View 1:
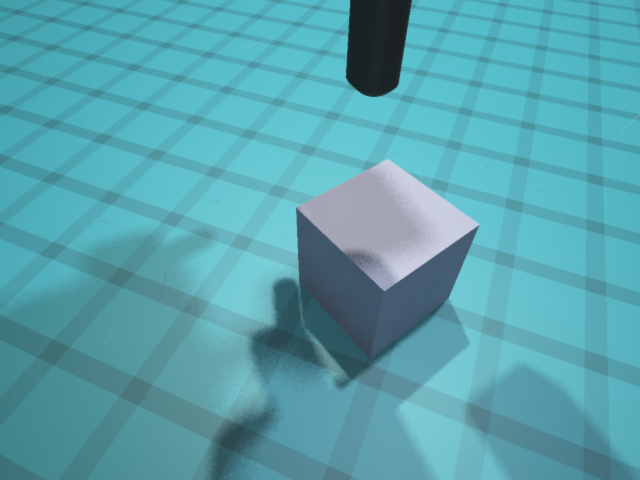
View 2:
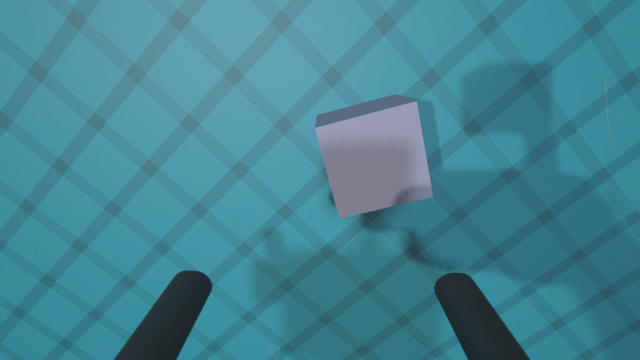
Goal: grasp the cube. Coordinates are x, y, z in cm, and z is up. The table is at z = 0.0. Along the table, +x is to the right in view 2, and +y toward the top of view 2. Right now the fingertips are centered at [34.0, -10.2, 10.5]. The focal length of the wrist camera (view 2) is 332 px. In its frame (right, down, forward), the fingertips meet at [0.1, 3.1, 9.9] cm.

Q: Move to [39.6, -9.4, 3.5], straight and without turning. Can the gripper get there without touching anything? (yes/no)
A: no

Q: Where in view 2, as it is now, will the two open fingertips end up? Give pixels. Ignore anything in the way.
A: [371, 181] and [505, 181]

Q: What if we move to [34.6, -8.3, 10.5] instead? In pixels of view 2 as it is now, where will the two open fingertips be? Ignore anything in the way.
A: [229, 222] and [462, 224]
